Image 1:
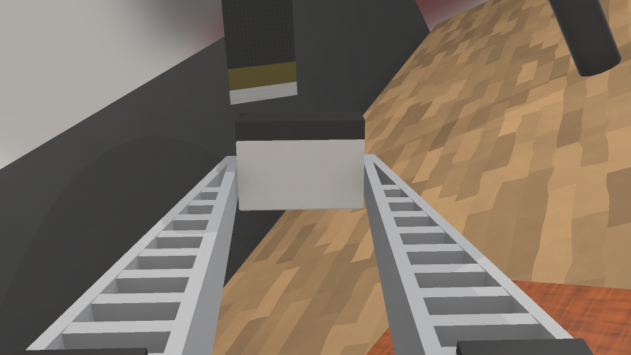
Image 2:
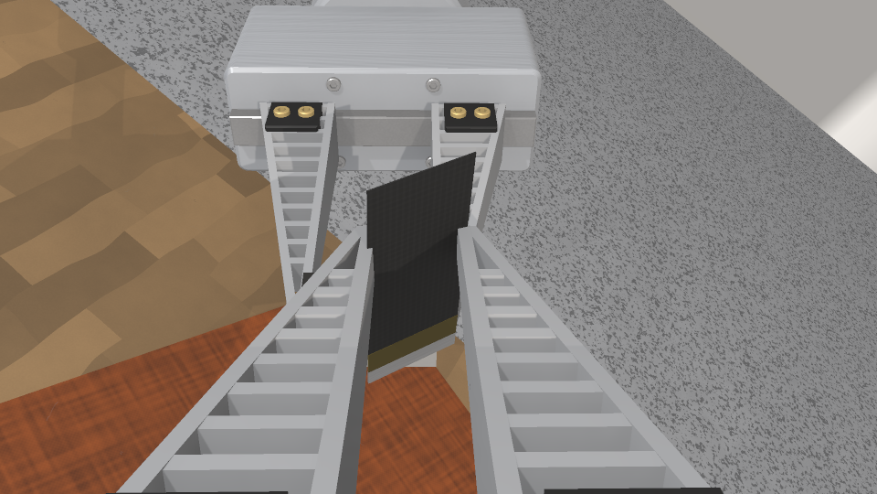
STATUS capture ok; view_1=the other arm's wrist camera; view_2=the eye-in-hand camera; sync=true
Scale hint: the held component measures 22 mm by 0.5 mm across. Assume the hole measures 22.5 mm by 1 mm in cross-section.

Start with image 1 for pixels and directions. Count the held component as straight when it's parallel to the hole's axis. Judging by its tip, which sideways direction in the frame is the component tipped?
Right
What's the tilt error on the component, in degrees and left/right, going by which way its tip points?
2° right
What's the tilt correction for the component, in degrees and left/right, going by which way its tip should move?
2° left
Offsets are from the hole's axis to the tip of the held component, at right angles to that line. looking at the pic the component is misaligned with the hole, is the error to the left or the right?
to the left
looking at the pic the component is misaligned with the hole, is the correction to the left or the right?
to the right
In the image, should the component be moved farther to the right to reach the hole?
Yes
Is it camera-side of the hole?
No.
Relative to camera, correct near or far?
Near
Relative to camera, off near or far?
Far
